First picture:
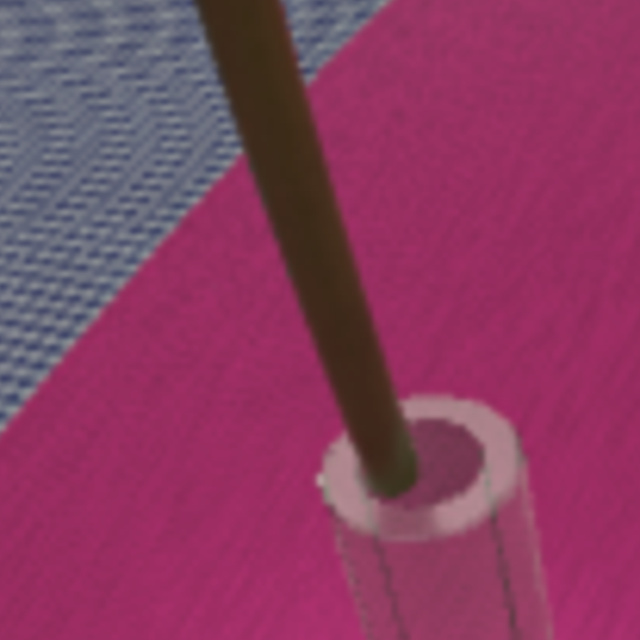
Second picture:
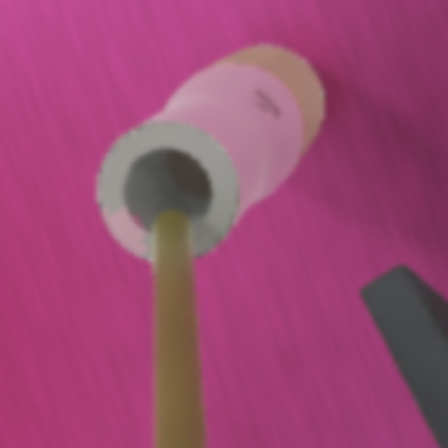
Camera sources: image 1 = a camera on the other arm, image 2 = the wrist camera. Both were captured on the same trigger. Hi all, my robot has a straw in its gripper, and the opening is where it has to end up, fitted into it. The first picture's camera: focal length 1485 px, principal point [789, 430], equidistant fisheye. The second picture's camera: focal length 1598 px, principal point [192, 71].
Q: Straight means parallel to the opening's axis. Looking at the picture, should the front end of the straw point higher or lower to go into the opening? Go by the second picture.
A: lower
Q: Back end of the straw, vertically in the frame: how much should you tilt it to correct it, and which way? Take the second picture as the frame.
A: 11°, up
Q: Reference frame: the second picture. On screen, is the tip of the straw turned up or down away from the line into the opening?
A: up
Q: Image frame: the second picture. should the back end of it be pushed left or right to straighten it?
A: left
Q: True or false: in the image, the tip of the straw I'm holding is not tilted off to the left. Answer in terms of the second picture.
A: False
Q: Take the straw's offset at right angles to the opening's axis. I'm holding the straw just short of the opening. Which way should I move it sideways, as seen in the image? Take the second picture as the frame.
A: Left.
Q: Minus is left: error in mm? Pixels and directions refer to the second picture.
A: 1.0 mm
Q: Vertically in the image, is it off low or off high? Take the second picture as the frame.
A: Low
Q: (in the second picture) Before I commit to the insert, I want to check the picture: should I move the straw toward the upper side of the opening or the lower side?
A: Move it toward the upper side in the picture.
